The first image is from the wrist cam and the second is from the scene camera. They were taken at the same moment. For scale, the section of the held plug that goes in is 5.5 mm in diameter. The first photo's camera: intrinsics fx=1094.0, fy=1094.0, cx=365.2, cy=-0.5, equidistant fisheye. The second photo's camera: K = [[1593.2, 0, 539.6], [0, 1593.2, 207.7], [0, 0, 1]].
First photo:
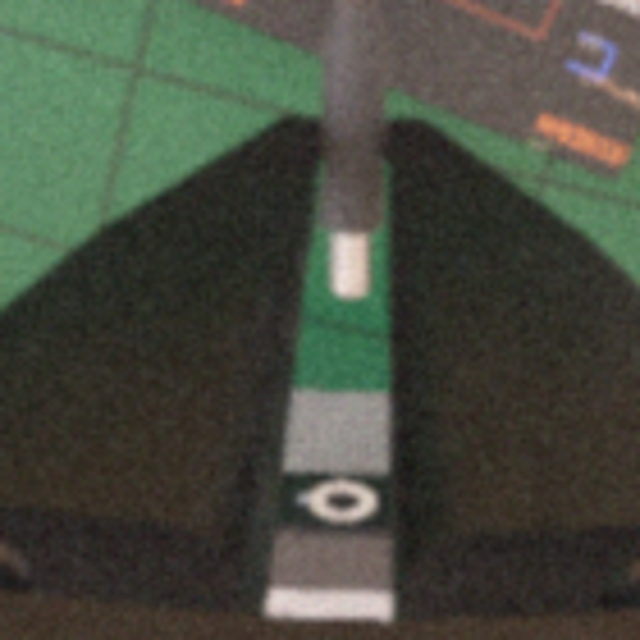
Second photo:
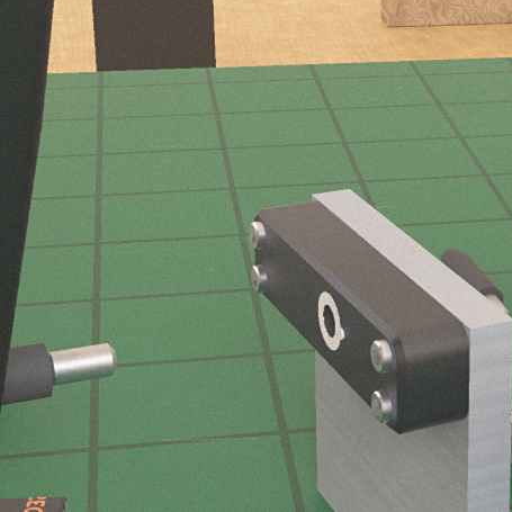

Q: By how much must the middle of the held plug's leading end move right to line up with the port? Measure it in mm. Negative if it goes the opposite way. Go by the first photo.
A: -1
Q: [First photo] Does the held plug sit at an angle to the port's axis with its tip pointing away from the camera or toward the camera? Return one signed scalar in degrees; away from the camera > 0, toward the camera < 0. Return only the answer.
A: +1
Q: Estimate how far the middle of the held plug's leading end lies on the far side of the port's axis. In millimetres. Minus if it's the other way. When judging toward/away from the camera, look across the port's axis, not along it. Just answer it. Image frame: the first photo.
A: 0
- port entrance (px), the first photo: (342, 501)
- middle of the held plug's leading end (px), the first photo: (350, 292)
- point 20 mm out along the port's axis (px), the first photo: (343, 396)
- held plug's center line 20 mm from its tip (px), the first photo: (353, 164)
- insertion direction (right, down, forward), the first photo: [-0.01, 0.99, 0.16]
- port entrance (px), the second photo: (329, 321)
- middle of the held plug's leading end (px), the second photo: (113, 358)
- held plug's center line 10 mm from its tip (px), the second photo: (52, 368)
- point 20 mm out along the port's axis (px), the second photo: (219, 341)
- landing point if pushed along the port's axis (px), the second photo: (327, 318)
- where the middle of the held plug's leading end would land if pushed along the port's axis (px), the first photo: (348, 501)
